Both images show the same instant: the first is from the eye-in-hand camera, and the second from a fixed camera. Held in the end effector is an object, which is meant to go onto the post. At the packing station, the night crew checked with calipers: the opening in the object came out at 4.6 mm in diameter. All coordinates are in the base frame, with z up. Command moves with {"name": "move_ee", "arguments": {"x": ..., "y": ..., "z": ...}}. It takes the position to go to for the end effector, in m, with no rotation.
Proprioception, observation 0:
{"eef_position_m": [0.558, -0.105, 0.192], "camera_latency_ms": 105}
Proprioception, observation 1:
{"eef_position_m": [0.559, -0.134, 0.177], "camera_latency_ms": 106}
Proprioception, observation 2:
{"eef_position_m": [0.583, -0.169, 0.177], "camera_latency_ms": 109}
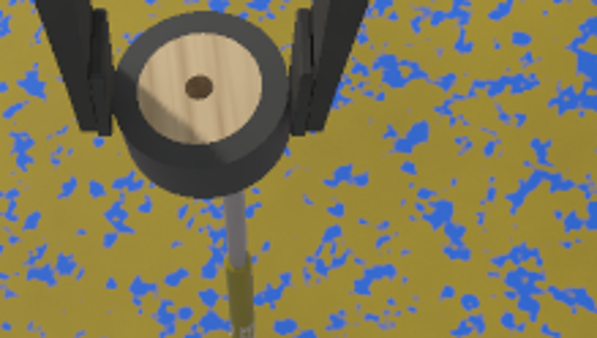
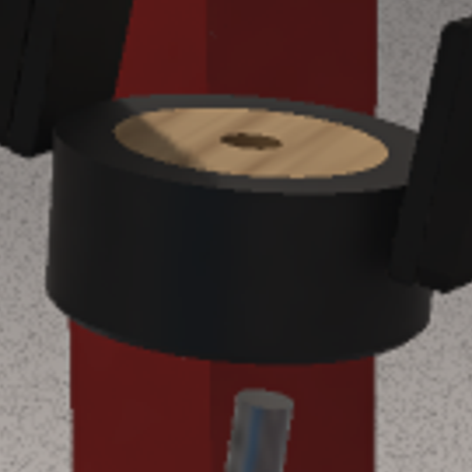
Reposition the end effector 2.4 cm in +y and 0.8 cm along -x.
{"name": "move_ee", "arguments": {"x": 0.575, "y": -0.145, "z": 0.177}}
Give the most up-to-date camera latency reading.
109 ms
